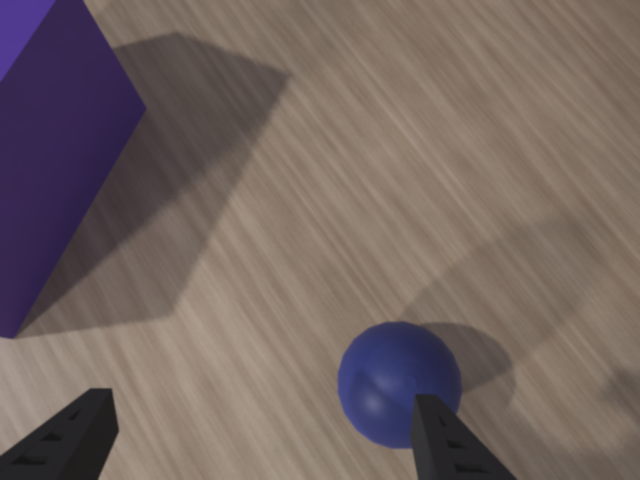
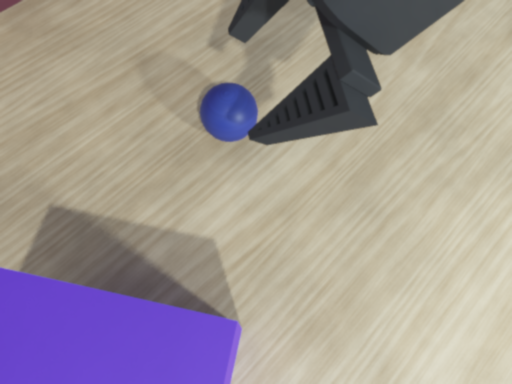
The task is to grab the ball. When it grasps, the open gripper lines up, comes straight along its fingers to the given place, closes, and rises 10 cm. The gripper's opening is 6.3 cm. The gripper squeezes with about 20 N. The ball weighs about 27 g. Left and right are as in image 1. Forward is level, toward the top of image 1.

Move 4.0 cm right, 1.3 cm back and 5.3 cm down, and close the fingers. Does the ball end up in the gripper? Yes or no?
No

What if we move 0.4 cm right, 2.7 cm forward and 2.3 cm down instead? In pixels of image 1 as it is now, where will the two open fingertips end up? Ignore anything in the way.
(174, 299) and (407, 304)
